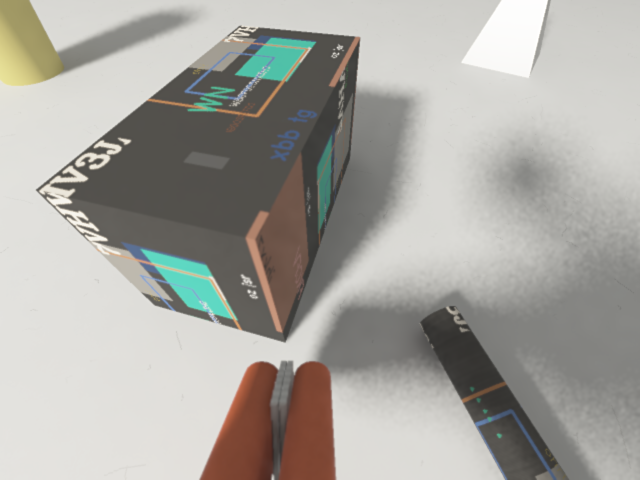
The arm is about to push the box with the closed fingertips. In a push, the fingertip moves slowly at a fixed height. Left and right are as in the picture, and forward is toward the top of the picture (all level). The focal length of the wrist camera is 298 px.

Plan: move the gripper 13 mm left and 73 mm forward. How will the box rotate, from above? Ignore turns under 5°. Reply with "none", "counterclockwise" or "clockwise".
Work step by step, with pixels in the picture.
The push goes from [288, 396] to [269, 212].
In the picture, it goes mostly up.
The center of mass is at [260, 167]. Projected to the push's height, it's at [263, 182].
The push's line passes through the center of mass.
Pushing up, through the center of mass, slides it with almost no turn.
Answer: none
